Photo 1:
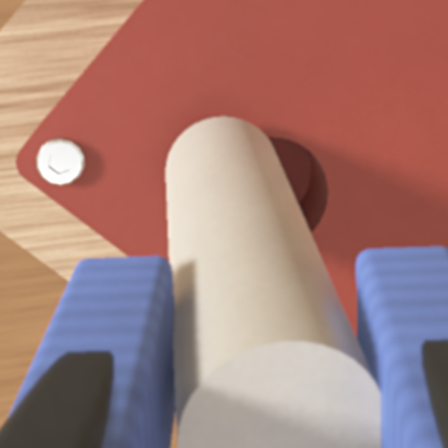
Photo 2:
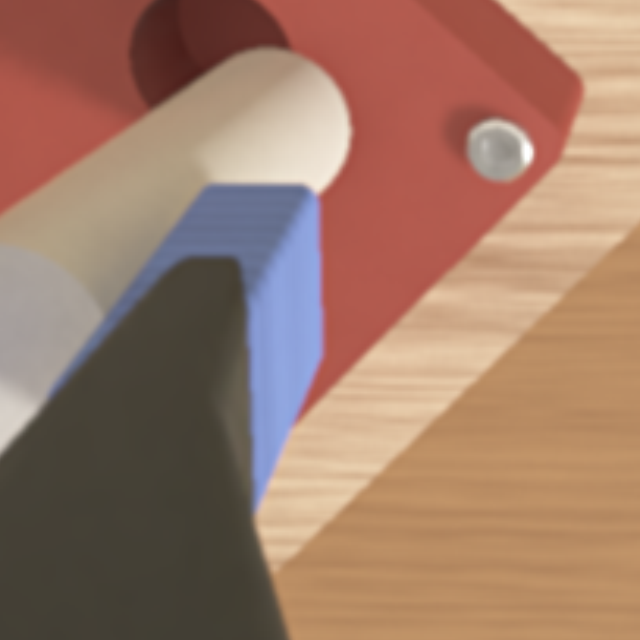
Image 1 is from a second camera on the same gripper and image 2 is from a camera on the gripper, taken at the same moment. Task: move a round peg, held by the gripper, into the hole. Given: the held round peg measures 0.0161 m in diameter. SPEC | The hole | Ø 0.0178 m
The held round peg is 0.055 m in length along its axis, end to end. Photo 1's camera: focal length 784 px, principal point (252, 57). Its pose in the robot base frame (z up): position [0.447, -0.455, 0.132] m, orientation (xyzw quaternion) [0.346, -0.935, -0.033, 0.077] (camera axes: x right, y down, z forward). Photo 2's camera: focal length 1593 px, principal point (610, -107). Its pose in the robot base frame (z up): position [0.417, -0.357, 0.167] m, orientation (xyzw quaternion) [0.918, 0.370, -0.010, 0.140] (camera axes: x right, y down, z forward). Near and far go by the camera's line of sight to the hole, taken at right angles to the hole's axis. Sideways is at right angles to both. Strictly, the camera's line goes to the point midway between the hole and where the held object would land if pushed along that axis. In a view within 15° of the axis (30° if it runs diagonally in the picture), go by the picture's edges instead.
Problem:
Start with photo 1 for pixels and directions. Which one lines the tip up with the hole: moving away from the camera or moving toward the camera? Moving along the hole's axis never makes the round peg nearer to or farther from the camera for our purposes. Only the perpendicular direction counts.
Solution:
Away
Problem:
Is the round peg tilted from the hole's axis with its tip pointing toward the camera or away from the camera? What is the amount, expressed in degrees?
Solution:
Toward, 6 degrees
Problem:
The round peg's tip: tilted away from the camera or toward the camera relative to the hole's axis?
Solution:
Toward
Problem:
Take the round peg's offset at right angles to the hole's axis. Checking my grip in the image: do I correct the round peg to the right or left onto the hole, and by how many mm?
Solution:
Right, 5.1 mm
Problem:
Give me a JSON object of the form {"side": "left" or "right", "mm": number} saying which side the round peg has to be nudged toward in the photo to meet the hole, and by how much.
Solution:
{"side": "right", "mm": 5.1}
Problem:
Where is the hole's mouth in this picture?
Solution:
(270, 195)
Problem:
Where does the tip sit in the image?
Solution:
(222, 170)
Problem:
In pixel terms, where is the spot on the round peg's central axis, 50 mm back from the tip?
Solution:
(273, 390)
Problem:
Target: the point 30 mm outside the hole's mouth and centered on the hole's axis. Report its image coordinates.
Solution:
(308, 271)
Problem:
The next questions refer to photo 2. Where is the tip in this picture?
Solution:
(272, 126)
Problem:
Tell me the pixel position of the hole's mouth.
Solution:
(211, 63)
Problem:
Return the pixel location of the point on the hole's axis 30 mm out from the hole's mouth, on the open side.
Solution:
(83, 188)
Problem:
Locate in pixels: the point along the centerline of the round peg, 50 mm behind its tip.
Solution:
(40, 326)
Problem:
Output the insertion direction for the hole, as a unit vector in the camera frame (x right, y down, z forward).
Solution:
[0.12, -0.25, 0.96]
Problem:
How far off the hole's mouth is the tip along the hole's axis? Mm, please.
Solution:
3.3 mm
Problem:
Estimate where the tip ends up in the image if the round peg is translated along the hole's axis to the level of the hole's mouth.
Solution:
(282, 114)
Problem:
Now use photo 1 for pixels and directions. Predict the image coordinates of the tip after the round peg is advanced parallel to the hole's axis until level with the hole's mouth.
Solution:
(220, 164)
